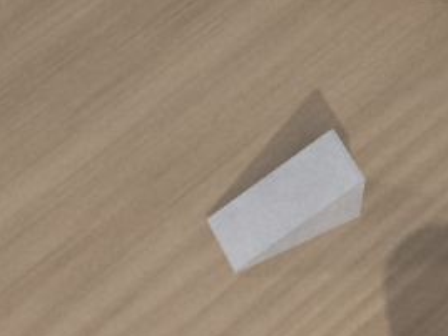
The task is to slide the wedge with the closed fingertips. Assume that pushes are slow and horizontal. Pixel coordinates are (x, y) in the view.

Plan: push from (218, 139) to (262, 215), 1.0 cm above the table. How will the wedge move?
It slides, and turns counterclockwise by about 30° (seen from above).
